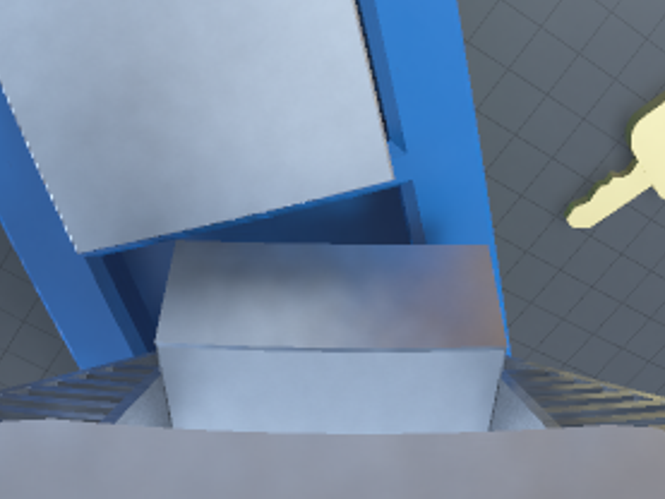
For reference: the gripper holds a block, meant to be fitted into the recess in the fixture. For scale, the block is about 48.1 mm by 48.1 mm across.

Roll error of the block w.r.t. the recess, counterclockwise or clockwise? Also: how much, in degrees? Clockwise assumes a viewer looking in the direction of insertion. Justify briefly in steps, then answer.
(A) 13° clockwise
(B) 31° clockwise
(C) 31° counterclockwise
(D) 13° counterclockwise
Across its leading end, its midline runs from (190,342) to (471,345)
Matched to the recess, that would run from (196,362) to (471,325)
So it's rolled about 13° clockwise
Final answer: A

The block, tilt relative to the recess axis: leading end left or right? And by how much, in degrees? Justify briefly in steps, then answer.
Leading end at (331,346)
10 mm back along its center line: (330,391)
If it were straight, that would be at (338,389)
The difference has a component of 8.0 px left
At about 6.18 px/mm, that's 8.0 / 6.18 = 1.3 mm
Its back end leans asin(1.3 / 10) = 7° that way, so its leading end points right
Final answer: Right, 7°

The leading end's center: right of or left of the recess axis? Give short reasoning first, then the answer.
Leading end at (331,346), recess at (286,337)
Gap along the axis ≈ 5.2 mm
Pushed straight in, it lands at (327,325)
Its miss has a component of 41.8 px right
Scale that way ≈ 5.72 px/mm
Offset = 41.8 / 5.72 = 7.3 mm
Final answer: Right

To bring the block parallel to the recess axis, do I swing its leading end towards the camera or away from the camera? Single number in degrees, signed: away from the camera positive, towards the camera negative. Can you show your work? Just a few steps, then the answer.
If it were straight, the block would be seen about 46° from end-on
It's seen about 48° from end-on
Its back end leans 48 - 46 = 2° away from the camera, so its leading end points towards the camera
Final answer: 2

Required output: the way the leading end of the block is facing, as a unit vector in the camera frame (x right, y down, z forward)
[-0.02, -0.48, 0.88]
